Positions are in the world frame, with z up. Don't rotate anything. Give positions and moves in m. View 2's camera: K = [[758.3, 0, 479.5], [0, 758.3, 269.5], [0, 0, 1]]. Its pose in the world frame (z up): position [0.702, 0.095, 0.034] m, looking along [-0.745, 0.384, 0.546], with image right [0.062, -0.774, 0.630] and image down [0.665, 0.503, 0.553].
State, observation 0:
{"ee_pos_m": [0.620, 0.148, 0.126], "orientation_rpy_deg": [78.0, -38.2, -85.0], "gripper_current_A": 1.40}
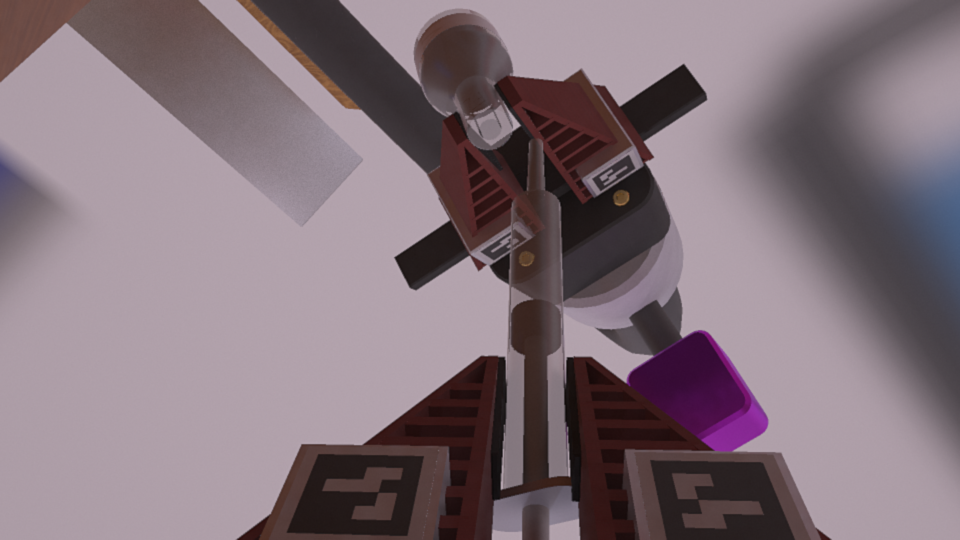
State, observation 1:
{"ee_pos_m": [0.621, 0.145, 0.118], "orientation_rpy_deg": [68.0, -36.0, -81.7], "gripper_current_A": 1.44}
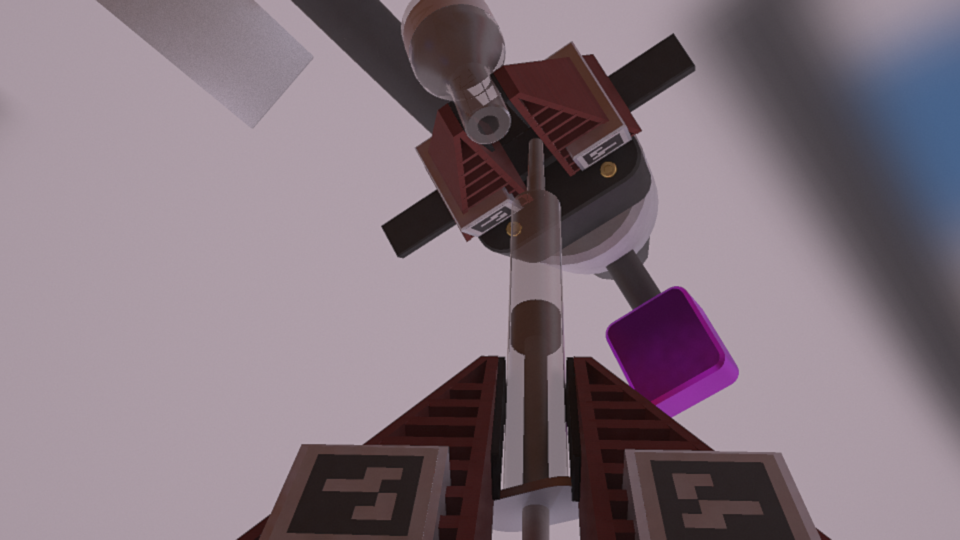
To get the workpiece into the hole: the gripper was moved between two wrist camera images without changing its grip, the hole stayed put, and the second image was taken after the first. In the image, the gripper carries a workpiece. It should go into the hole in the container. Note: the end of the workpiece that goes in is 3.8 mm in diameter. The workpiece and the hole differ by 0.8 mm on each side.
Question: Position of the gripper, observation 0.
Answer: [0.620, 0.148, 0.126]

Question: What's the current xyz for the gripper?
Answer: [0.621, 0.145, 0.118]

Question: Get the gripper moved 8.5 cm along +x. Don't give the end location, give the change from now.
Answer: [0.085, 0.000, 0.000]
